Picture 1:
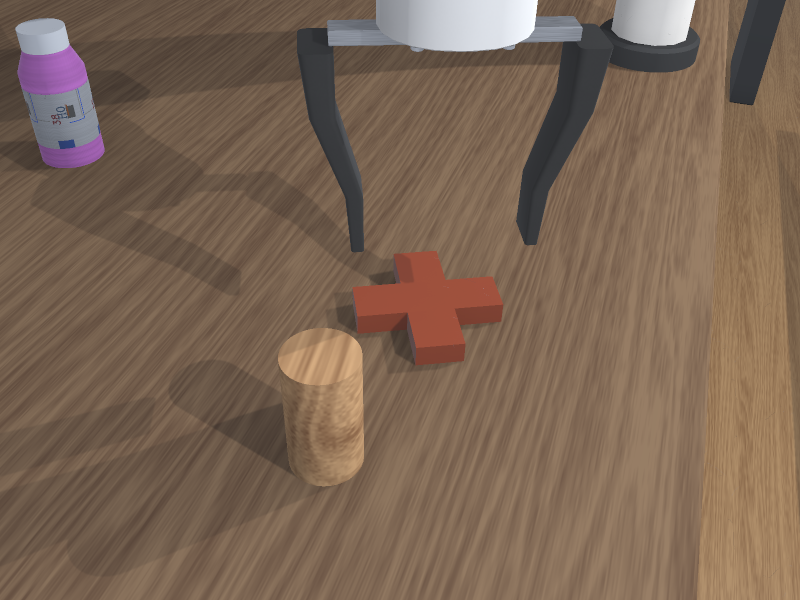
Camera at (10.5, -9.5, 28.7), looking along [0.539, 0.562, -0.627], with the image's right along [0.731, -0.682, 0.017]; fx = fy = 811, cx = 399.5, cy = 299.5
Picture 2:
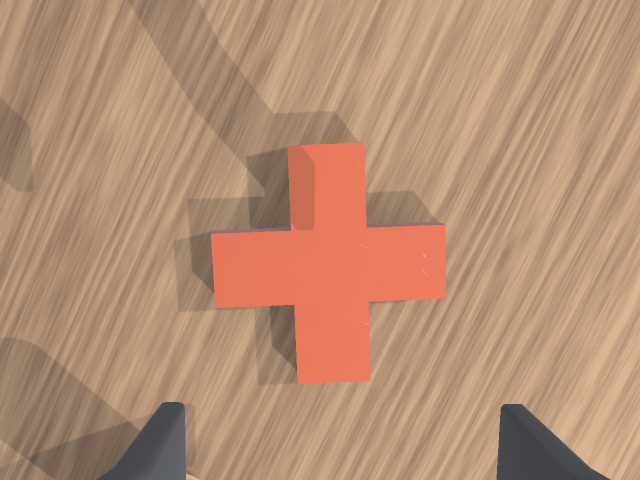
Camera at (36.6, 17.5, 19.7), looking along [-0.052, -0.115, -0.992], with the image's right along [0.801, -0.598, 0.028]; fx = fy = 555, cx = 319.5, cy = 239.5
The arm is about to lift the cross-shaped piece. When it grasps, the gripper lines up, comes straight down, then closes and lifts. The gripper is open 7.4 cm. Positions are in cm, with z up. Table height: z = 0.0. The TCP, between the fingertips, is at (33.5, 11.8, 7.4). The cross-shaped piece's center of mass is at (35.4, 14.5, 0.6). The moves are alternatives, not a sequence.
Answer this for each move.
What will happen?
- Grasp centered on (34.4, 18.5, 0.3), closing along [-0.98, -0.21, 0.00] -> A finger catches its edge, and pushes it aside.
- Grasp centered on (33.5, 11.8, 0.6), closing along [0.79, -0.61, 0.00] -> It's held firmly, and lifts cleanly.
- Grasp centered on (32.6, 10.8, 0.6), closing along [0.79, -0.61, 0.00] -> It's held firmly, and lifts cleanly.
